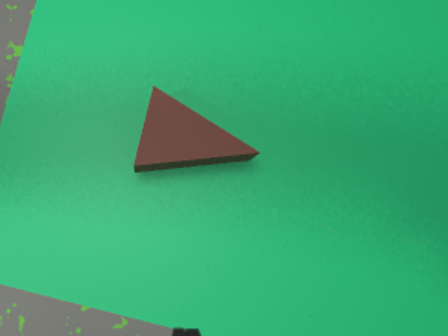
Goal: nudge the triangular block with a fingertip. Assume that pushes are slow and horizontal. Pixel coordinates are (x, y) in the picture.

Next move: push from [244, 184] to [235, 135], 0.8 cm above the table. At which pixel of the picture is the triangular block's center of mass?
[180, 139]

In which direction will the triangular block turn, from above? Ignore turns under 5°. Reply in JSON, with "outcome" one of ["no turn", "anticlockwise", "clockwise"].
{"outcome": "anticlockwise"}
